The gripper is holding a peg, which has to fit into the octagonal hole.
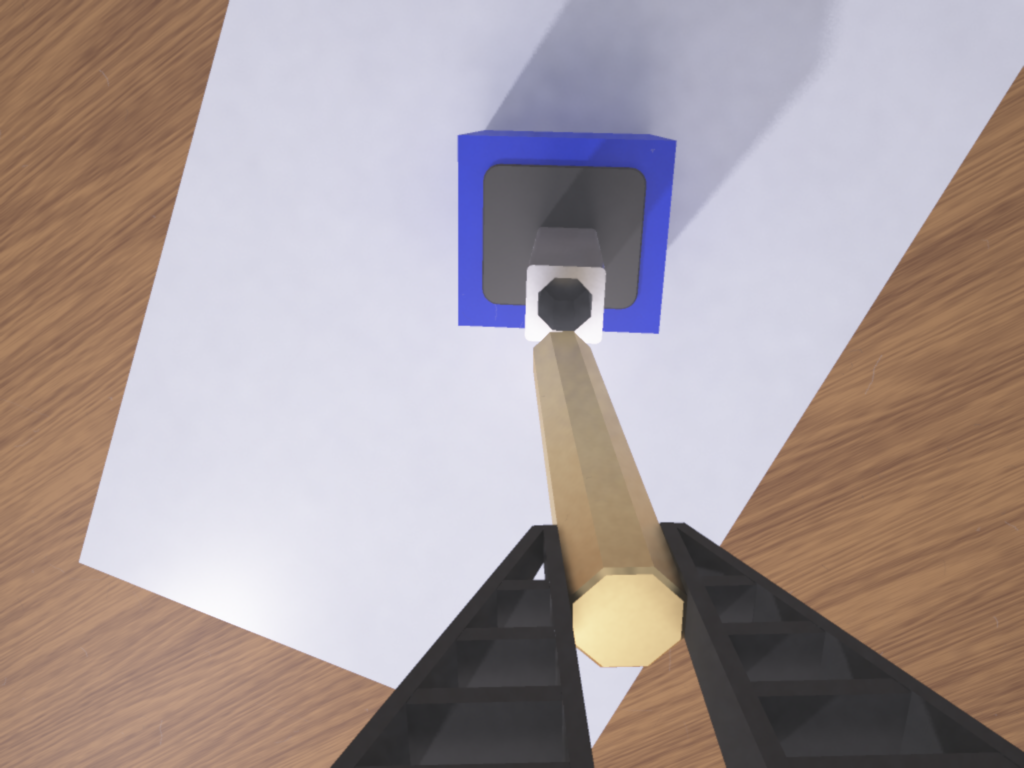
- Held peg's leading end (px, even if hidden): (561, 358)
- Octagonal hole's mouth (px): (564, 304)
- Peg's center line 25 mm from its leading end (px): (570, 395)
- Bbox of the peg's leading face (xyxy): [535, 332, 587, 382]
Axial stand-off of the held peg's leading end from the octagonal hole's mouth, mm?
Hard to tell from nearly end-on: roughly 12 to 32 mm. A side view would settle it.
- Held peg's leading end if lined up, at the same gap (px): (564, 325)
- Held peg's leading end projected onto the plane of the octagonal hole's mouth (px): (562, 335)
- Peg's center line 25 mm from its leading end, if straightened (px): (560, 396)
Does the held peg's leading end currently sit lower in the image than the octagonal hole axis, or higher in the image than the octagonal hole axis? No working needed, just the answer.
Lower
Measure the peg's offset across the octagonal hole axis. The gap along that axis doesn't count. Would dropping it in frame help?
No
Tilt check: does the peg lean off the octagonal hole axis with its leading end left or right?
Left
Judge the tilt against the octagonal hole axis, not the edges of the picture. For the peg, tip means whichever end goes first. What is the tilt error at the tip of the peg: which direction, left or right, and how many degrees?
Left, 5°
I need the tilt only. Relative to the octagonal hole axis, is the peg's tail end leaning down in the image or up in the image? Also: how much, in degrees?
0°
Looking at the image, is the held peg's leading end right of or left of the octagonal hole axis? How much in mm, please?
0.5 mm left
